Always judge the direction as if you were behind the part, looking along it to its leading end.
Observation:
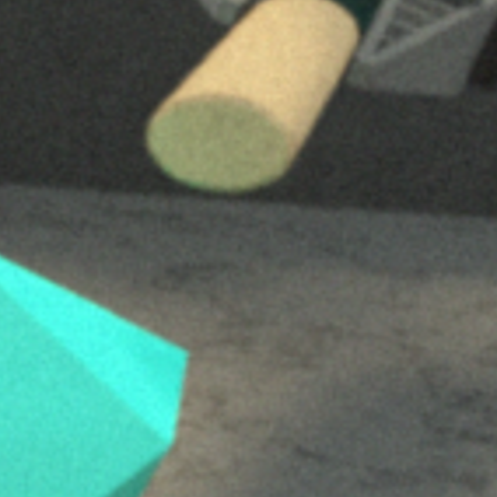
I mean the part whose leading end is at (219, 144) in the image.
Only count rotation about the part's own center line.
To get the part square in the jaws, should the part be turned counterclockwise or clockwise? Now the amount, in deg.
counterclockwise, 20°
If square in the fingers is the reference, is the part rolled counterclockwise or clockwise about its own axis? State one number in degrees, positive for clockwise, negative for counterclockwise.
+20
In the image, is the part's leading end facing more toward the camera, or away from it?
toward
